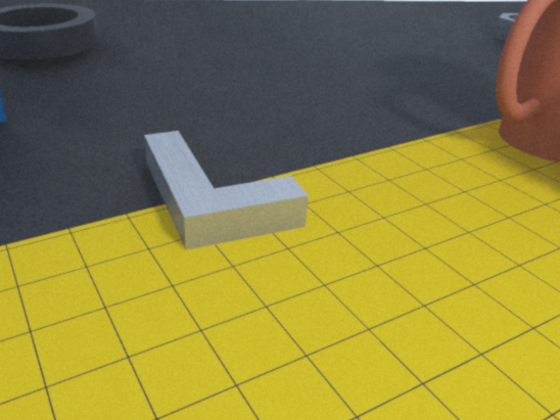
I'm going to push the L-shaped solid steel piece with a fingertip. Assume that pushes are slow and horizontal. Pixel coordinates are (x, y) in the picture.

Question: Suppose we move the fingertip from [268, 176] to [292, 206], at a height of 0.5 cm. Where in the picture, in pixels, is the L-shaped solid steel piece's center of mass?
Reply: [204, 190]

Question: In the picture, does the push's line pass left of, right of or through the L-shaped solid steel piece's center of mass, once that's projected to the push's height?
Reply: Right of it

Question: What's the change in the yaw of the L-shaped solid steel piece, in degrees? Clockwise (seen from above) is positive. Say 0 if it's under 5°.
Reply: 18
